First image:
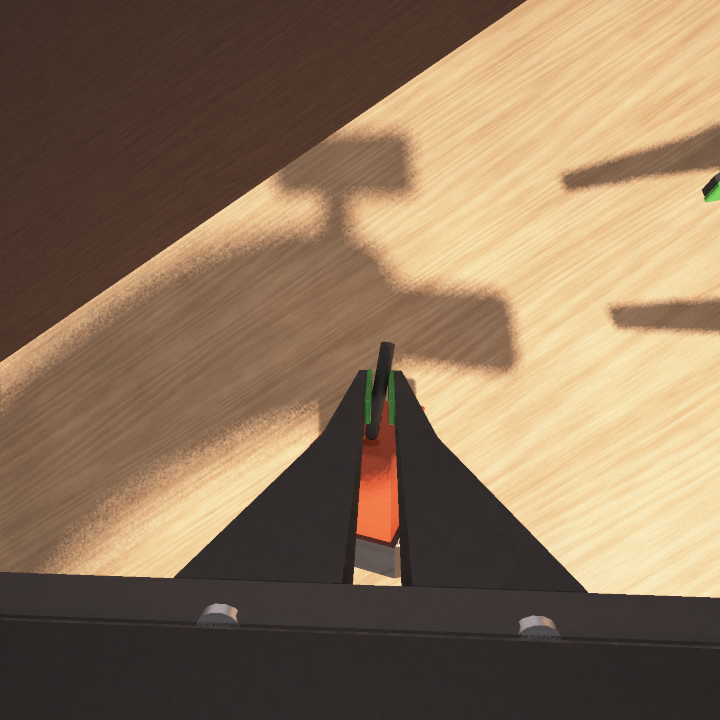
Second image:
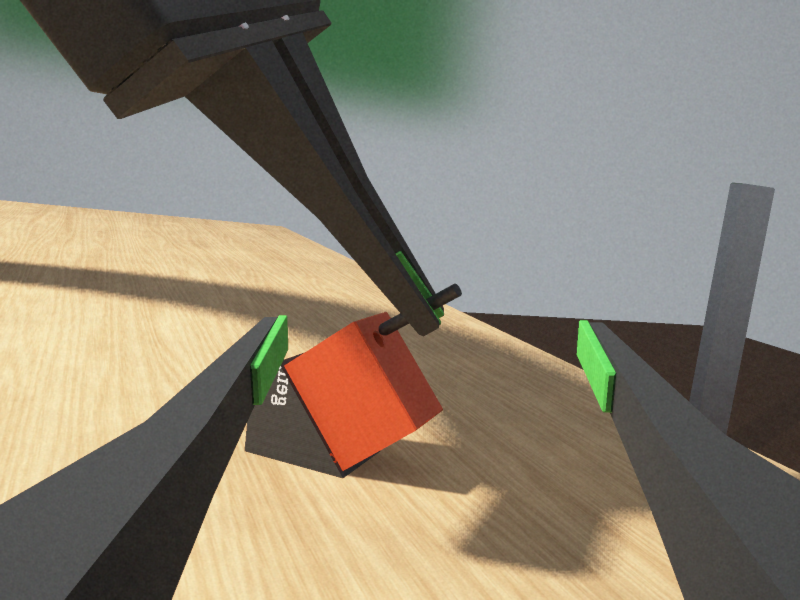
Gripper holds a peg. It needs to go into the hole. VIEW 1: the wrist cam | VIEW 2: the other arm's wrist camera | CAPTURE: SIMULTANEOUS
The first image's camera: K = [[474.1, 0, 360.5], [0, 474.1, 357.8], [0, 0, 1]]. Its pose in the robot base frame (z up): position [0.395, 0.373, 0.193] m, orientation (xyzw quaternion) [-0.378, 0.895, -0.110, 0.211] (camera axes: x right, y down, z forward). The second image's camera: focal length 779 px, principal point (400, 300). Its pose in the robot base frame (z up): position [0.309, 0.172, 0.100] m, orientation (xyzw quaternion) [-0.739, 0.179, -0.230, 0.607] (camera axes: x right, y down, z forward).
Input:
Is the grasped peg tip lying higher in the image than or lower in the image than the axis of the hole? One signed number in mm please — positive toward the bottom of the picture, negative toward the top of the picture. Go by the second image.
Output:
-2.0
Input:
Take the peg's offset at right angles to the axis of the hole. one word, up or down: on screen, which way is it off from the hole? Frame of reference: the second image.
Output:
up
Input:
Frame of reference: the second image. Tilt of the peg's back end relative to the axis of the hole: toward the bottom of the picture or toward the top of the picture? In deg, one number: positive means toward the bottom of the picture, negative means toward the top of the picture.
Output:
2.9
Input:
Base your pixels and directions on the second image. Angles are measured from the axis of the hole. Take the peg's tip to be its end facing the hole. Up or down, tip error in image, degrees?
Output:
Up 2.9°
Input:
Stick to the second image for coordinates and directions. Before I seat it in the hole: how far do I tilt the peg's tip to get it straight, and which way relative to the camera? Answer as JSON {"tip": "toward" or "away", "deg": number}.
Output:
{"tip": "toward", "deg": 9.1}
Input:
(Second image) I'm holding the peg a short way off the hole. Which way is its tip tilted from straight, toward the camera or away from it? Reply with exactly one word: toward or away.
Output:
away
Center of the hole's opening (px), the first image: (370, 441)
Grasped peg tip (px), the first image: (370, 439)
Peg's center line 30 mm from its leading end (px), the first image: (386, 351)
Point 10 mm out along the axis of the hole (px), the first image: (370, 413)
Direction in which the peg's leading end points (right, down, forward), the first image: [-0.15, 0.93, 0.34]
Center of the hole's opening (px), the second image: (379, 339)
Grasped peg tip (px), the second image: (380, 331)
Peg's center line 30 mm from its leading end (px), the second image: (451, 293)
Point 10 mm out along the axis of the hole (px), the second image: (403, 324)
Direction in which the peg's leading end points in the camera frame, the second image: [-0.75, 0.42, 0.51]
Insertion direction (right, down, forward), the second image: [-0.79, 0.50, 0.36]
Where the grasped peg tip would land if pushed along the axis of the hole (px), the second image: (375, 334)
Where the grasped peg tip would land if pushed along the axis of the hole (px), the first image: (370, 444)
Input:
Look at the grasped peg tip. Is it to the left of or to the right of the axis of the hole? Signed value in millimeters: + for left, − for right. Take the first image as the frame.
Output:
0.0
